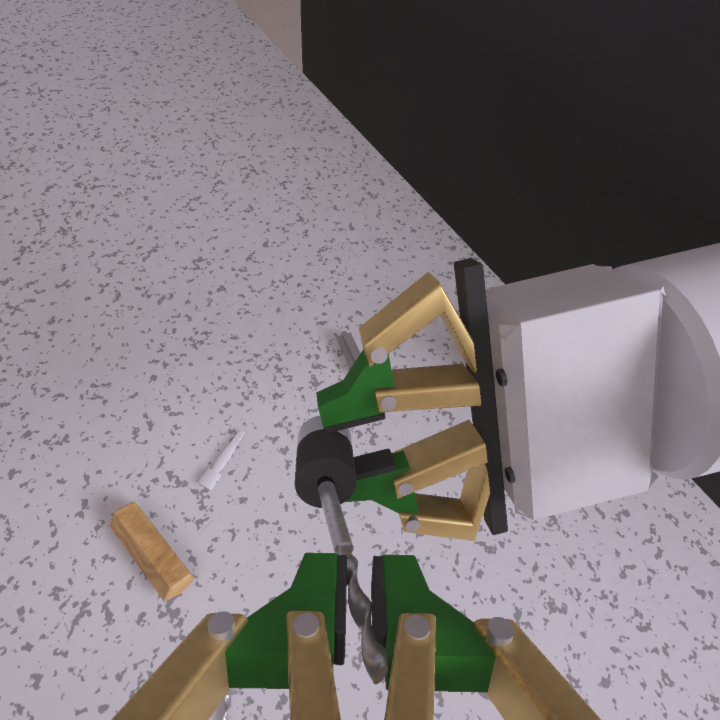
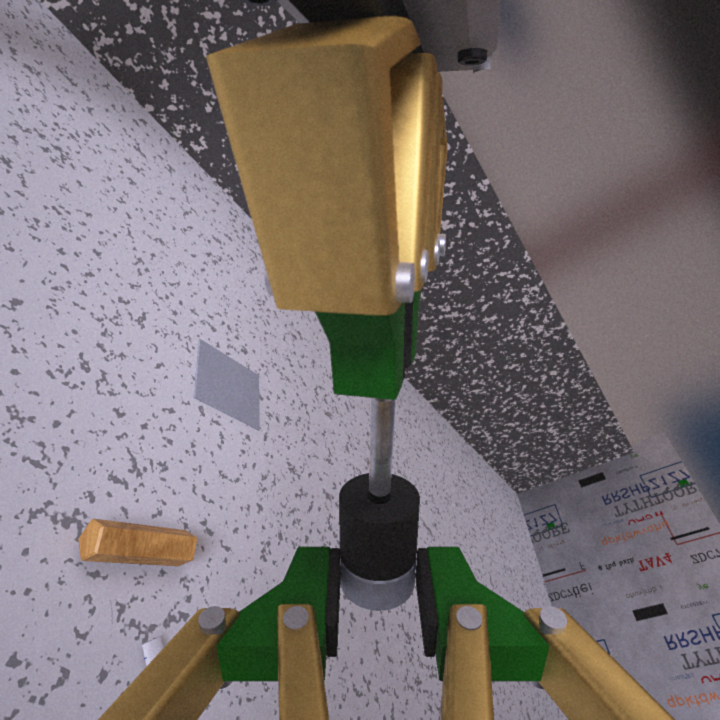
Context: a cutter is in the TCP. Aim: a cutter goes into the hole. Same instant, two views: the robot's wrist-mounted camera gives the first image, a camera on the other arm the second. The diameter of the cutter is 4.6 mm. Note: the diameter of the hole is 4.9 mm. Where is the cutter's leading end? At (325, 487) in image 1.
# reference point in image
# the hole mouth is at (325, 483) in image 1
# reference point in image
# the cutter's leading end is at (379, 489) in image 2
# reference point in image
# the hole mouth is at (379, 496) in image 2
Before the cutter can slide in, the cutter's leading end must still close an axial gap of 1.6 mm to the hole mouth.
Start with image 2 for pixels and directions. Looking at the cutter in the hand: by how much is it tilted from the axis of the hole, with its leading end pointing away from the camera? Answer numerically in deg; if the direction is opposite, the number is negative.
9
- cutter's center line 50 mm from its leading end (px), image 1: (372, 647)
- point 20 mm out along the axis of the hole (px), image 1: (326, 535)
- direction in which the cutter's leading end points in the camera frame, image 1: [-0.23, -0.36, 0.90]
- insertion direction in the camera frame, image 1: [-0.08, -0.40, 0.91]
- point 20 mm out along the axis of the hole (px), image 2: (381, 412)
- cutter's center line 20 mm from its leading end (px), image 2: (382, 413)
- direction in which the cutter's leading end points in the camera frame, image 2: [-0.01, 0.85, 0.52]
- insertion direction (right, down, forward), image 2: [0.00, 0.93, 0.38]
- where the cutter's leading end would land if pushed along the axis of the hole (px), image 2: (379, 496)
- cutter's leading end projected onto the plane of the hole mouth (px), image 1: (325, 483)
